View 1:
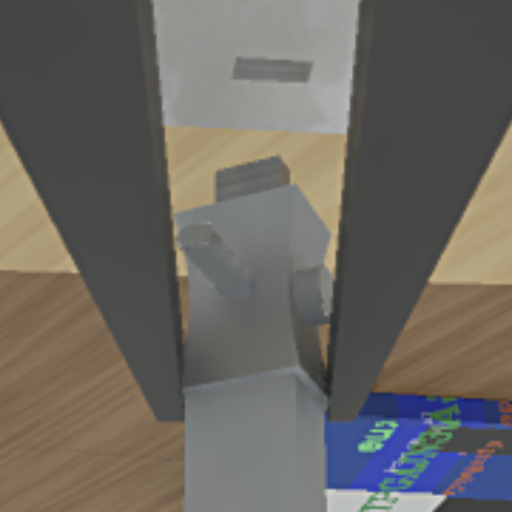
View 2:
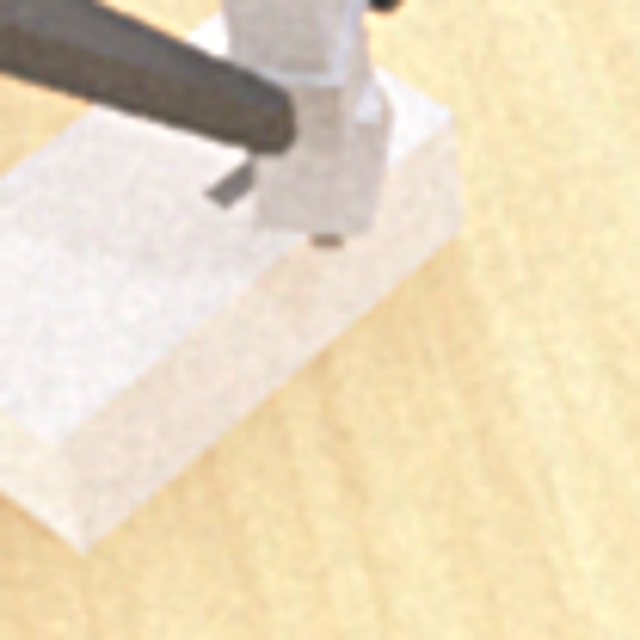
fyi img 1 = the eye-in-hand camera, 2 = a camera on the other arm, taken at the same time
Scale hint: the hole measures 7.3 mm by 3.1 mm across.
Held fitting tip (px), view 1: (252, 169)
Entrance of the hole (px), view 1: (272, 70)
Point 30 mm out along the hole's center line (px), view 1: (305, 351)
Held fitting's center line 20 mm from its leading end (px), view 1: (254, 350)
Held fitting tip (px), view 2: (336, 217)
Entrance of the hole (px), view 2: (245, 177)
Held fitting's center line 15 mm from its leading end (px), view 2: (312, 102)
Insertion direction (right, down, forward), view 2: [0.04, 0.69, 0.72]
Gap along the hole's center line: 3 mm
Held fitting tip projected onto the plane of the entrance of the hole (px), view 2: (339, 240)
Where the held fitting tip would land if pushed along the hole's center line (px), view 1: (250, 145)
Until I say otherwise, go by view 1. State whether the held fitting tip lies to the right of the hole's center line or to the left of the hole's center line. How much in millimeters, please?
3 mm left
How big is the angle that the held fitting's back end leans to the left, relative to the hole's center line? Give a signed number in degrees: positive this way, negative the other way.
5
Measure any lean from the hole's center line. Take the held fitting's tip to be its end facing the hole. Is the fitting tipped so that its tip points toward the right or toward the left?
Its tip points toward the right.
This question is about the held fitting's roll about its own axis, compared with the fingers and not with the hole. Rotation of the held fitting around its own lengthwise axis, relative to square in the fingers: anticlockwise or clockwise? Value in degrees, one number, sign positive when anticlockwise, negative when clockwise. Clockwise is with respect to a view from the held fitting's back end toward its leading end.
23
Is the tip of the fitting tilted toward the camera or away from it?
toward
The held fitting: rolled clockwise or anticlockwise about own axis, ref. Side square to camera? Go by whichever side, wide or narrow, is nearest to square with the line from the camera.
Anticlockwise
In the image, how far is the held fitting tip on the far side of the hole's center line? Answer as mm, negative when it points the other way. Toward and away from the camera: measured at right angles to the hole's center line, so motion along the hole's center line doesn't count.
11
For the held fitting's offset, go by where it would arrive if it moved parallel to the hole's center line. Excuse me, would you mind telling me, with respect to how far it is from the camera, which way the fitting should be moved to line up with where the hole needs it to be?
Nearer the camera
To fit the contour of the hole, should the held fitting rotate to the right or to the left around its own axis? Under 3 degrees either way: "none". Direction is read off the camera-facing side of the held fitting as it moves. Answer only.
Right
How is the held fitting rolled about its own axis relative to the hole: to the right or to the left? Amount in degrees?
34 degrees left
